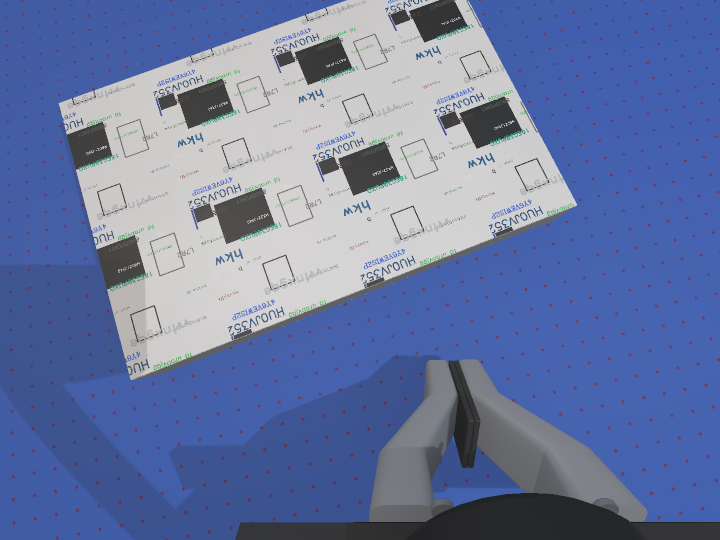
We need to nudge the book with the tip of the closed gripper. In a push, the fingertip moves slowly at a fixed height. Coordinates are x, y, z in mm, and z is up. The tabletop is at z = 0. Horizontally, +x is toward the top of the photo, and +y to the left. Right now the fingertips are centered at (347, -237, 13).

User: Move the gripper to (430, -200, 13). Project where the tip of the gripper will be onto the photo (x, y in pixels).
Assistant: (358, 184)

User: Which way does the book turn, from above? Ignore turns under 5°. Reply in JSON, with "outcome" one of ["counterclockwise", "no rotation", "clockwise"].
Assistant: {"outcome": "counterclockwise"}

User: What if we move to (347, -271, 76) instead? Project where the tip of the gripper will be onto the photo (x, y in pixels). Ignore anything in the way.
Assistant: (676, 420)
